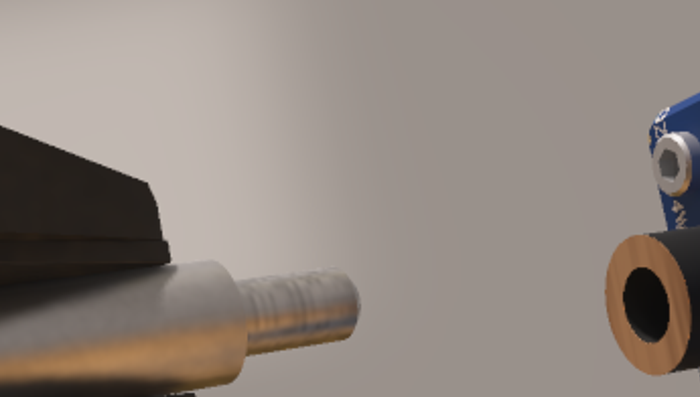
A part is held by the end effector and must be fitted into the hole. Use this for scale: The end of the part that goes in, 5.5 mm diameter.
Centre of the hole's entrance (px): (646, 305)
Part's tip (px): (346, 302)
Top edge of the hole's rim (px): (640, 267)
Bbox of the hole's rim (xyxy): [623, 266, 670, 343]
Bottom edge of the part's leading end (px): (350, 327)
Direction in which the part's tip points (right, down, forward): [0.87, -0.13, 0.47]
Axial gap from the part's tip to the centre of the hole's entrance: 25.1 mm
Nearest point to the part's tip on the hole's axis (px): (356, 353)

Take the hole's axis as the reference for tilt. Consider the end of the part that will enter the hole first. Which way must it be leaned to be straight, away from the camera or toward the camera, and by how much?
Toward the camera, 9.7°

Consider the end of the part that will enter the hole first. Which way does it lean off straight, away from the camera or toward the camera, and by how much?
Away from the camera, 9.7°
